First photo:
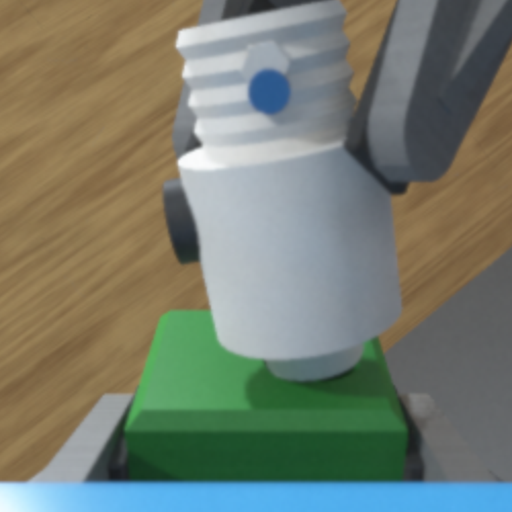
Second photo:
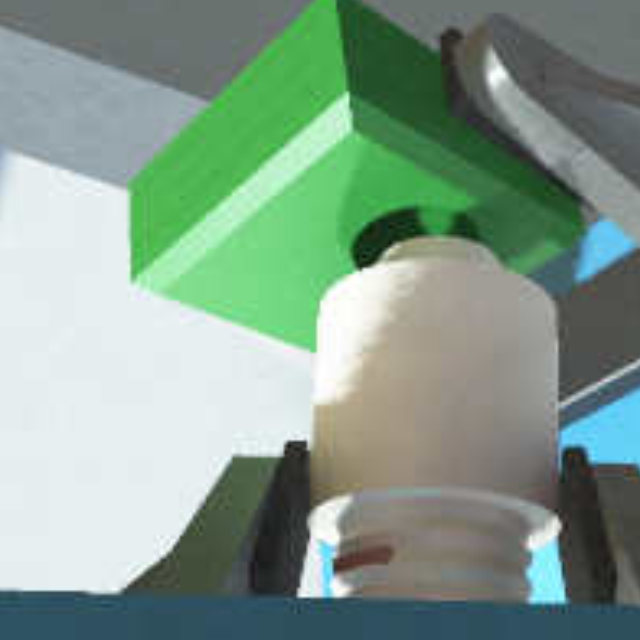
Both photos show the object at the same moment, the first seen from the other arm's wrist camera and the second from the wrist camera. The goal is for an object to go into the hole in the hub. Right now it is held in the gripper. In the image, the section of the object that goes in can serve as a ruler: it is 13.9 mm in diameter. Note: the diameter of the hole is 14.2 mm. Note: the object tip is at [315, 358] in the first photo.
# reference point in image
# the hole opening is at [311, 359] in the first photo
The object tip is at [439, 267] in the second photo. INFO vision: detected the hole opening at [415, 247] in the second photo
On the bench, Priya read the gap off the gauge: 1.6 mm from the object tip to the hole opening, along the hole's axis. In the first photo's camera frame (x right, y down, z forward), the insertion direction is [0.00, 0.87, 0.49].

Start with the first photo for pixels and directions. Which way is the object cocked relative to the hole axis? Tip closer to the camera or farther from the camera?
closer
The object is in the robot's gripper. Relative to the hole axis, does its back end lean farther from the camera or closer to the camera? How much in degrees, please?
farther, 2°
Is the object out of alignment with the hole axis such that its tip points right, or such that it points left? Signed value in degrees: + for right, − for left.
10
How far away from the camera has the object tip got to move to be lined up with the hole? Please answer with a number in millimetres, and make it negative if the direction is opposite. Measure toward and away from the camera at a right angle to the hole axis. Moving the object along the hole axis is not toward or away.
3.0
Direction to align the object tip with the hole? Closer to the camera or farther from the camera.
farther
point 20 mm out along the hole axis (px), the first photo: [315, 225]
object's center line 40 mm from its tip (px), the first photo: [264, 54]
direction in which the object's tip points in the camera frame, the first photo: [0.18, 0.88, 0.45]
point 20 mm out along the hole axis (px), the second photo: [441, 407]
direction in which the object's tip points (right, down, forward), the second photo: [0.03, -0.94, 0.35]
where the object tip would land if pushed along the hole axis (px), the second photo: [437, 255]
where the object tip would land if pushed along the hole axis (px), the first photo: [314, 368]
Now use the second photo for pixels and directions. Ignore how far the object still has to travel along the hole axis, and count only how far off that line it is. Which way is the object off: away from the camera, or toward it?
away
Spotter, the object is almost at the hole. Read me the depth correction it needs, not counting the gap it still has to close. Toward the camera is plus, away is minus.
+2.1 mm
